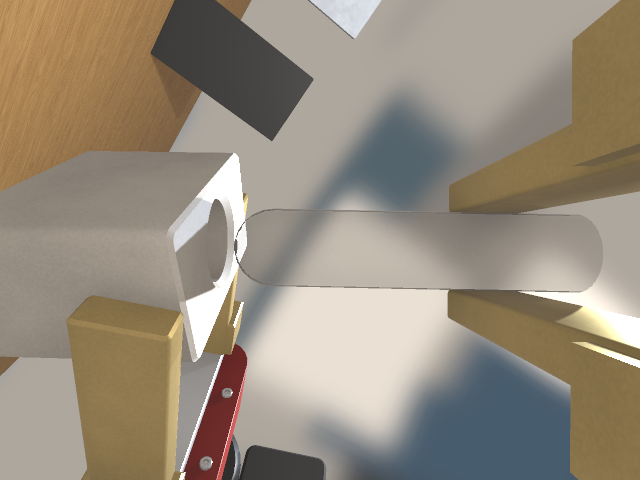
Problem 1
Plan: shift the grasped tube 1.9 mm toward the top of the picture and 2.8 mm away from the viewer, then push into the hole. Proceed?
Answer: No. That move goes the wrong way. Move the grasped tube 1.9 mm toward the top of the picture and 2.8 mm toward the viewer. Then slide it straight in.
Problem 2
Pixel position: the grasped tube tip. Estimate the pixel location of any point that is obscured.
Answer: x=235, y=246
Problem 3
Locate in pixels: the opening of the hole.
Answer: x=222, y=240
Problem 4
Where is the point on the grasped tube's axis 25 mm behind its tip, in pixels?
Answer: x=310, y=248
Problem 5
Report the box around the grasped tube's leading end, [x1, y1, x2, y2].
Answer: [234, 238, 237, 254]
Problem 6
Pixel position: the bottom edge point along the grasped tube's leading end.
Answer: x=235, y=254
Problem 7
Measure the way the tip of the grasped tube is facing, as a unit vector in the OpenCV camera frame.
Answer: [-1.00, -0.02, 0.01]
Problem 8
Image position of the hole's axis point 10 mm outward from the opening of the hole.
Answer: x=252, y=241
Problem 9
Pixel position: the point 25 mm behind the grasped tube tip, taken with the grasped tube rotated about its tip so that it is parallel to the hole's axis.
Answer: x=310, y=248
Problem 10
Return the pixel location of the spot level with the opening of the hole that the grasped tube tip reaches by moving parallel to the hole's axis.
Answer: x=224, y=246
